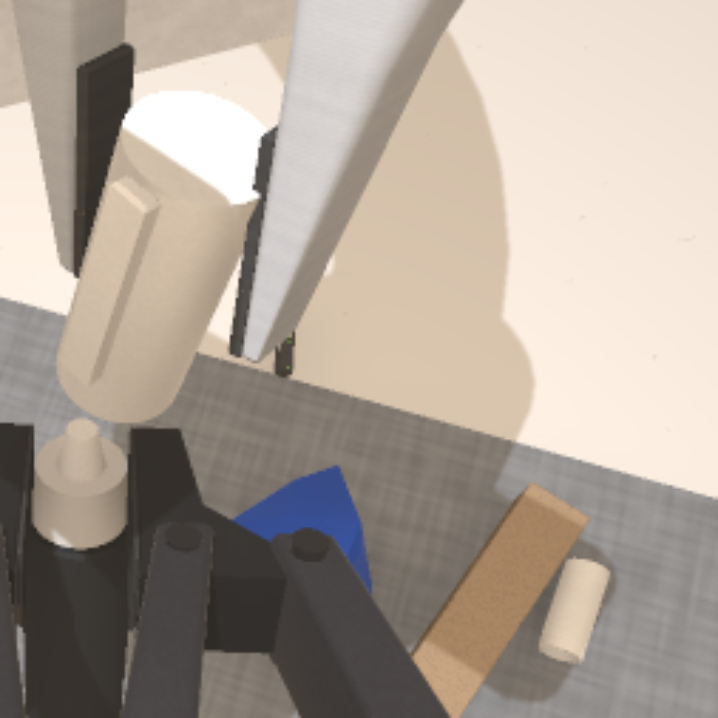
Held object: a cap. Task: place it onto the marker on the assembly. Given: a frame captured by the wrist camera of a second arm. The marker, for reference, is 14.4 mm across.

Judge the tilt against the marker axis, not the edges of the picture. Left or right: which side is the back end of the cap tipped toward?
Right
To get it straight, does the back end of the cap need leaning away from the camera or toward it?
Away from the camera
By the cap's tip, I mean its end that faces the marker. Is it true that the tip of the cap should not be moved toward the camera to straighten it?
No
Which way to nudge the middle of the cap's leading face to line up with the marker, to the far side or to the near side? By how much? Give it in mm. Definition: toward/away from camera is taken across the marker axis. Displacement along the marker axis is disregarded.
near side, 1.9 mm
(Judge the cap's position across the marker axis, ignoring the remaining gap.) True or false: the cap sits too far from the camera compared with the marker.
True
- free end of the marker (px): (82, 428)
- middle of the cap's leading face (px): (117, 372)
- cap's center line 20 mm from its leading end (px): (155, 270)
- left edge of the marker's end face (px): (66, 428)
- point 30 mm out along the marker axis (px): (88, 240)
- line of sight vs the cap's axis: 39°
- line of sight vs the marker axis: 48°
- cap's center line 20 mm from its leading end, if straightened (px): (125, 242)
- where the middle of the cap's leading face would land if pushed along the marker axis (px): (114, 420)
